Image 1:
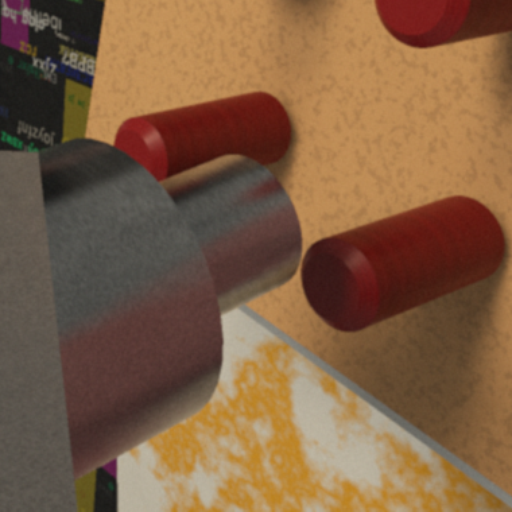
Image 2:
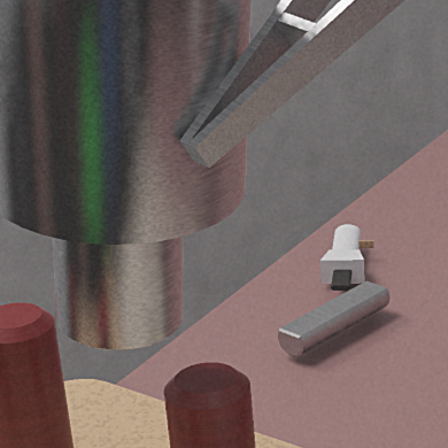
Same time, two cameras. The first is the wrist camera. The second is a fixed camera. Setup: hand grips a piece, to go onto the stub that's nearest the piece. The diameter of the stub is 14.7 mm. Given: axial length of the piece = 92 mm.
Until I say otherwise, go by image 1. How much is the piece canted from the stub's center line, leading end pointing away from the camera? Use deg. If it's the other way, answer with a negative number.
-5.4
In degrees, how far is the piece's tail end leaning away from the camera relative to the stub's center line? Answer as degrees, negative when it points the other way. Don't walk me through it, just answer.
5.4
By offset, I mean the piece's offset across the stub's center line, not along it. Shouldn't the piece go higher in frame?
No
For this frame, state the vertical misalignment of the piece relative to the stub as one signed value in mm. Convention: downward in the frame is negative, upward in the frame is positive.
+13 mm
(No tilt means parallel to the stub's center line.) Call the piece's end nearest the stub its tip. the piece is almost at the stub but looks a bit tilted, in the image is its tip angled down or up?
its tip is angled up.
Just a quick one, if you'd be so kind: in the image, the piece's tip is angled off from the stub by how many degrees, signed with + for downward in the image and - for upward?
-5.4°
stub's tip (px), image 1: (329, 288)
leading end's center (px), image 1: (250, 221)
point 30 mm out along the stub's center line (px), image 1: (185, 342)
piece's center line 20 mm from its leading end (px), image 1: (145, 268)
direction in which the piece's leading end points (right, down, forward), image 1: [0.83, -0.29, 0.49]
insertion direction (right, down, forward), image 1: [0.82, -0.17, 0.55]
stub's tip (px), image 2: (206, 377)
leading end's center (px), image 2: (119, 317)
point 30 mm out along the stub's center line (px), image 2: (189, 214)
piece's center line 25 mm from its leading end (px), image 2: (117, 181)
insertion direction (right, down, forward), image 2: [0.01, 0.89, 0.45]
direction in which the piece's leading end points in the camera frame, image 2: [-0.10, 0.85, 0.51]
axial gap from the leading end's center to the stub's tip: 12 mm
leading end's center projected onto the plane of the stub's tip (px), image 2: (128, 381)
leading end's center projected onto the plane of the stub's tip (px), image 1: (306, 204)
